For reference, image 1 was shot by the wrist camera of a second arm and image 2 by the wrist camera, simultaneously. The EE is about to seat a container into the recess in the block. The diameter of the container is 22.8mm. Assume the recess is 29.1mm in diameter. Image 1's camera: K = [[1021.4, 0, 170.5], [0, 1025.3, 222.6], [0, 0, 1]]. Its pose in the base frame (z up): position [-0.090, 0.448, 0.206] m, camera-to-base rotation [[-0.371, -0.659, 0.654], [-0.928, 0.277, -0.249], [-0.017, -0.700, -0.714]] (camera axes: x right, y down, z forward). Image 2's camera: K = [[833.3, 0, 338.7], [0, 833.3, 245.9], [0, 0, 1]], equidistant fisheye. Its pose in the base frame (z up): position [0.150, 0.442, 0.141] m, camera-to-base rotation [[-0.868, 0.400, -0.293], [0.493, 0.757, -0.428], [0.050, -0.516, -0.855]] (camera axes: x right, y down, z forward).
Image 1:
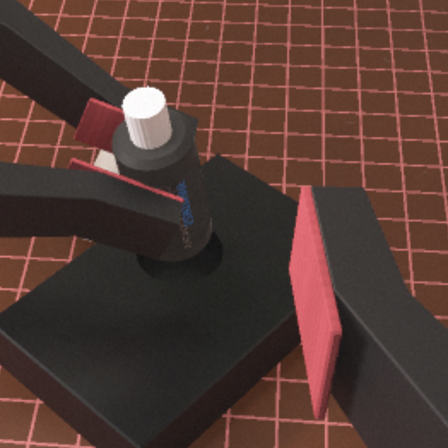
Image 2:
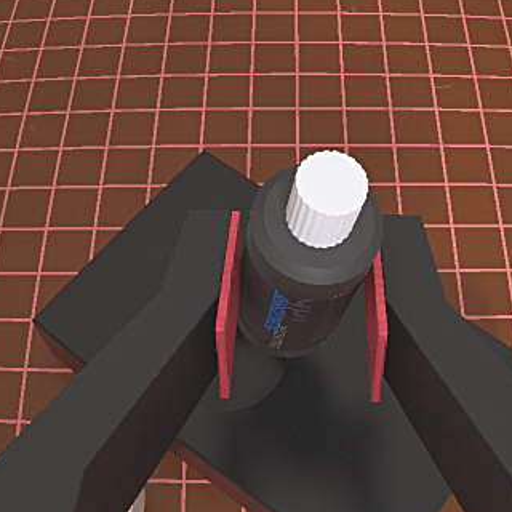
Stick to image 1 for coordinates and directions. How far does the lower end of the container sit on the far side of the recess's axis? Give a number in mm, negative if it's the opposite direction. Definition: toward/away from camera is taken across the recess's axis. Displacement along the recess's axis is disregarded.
-14.5
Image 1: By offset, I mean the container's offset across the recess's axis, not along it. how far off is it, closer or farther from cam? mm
closer, 14.5 mm
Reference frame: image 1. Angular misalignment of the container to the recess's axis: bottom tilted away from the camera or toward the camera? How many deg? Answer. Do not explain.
7° away
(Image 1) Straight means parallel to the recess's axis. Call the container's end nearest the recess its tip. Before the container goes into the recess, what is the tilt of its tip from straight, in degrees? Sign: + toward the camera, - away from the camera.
-7°
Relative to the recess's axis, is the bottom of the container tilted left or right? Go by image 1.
right
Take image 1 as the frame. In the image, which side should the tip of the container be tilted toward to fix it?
Left
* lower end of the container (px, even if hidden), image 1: [176, 234]
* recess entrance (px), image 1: [179, 250]
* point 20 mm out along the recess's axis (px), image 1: [178, 208]
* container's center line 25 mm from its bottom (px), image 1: [163, 182]
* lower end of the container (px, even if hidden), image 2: [285, 309]
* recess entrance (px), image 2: [226, 354]
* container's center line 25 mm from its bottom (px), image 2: [301, 265]
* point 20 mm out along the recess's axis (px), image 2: [219, 318]
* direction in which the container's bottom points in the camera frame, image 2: [-0.18, 0.40, 0.90]
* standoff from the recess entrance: 22.9 mm
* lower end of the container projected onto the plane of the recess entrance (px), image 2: [286, 352]
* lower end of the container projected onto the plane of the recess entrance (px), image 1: [177, 284]
